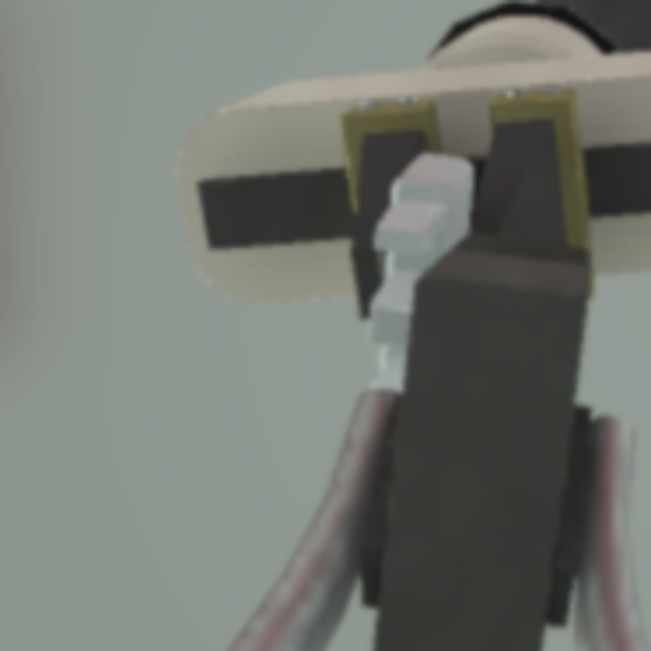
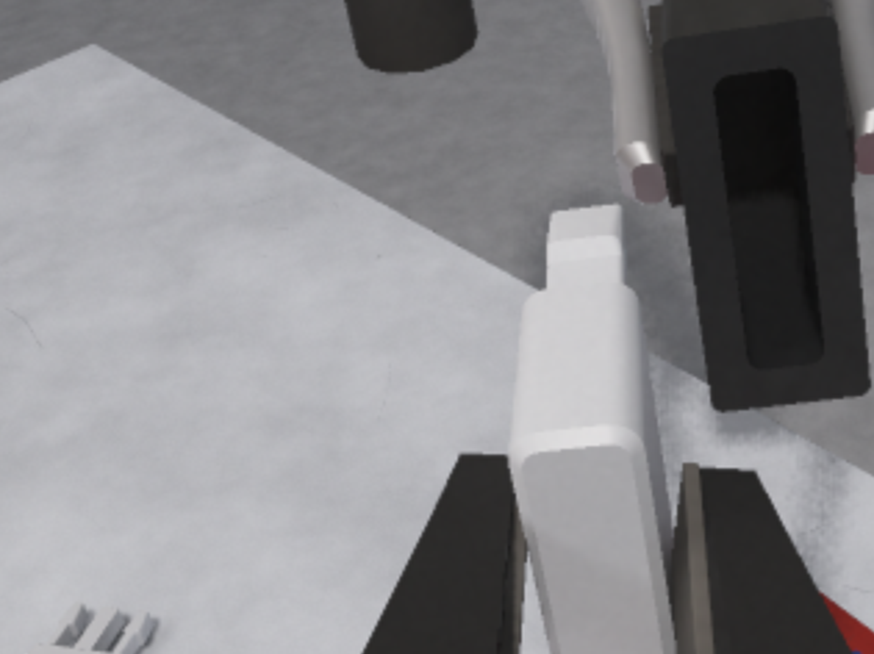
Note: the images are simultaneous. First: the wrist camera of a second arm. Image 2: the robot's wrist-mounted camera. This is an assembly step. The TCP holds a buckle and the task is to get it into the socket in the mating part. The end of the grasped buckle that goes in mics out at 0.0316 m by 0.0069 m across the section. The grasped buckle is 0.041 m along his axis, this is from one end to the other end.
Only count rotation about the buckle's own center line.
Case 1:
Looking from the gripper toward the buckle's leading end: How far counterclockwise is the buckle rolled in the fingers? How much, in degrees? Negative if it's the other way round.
12.0
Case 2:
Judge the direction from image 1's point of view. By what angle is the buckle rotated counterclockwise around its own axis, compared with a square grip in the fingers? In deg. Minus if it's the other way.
-12.0
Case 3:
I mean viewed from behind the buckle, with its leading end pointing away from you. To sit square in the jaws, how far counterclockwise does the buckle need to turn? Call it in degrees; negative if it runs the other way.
-12.0
